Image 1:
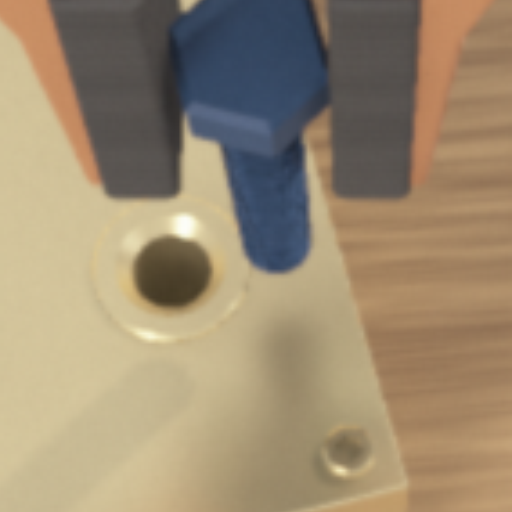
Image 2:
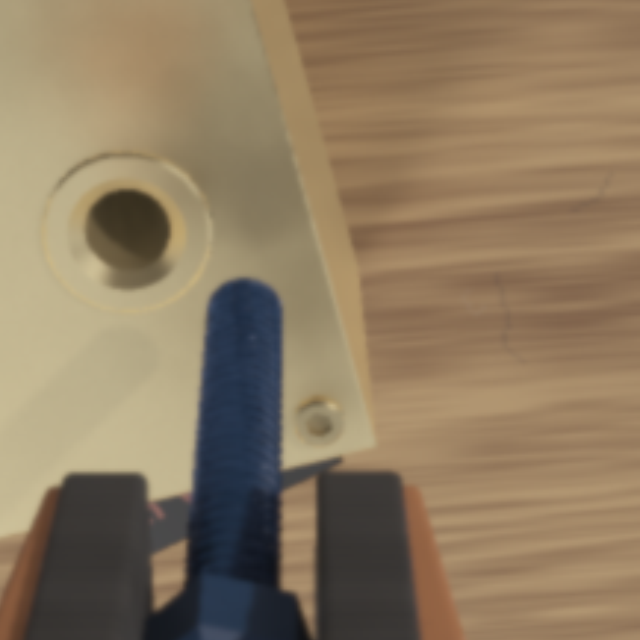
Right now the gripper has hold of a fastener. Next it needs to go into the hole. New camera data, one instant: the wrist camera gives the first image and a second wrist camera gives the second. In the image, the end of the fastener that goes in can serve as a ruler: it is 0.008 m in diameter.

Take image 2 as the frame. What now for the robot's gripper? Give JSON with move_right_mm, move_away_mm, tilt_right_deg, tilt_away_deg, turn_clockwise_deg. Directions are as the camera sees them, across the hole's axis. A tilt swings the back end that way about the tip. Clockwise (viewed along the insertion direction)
{"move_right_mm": -13.5, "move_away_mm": -0.7, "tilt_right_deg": -2, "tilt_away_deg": -8, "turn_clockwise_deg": 0}
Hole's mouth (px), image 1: [170, 265]
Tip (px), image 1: [277, 241]
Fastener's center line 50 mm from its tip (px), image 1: [252, 78]
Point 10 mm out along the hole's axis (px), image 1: [162, 229]
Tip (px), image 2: [244, 308]
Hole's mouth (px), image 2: [126, 234]
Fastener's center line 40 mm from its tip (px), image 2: [233, 560]
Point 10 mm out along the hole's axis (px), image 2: [117, 267]
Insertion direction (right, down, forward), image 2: [0.00, -0.53, 0.85]
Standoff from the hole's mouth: 13.8 mm
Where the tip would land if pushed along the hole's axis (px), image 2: [248, 261]
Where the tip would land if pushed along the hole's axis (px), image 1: [282, 290]
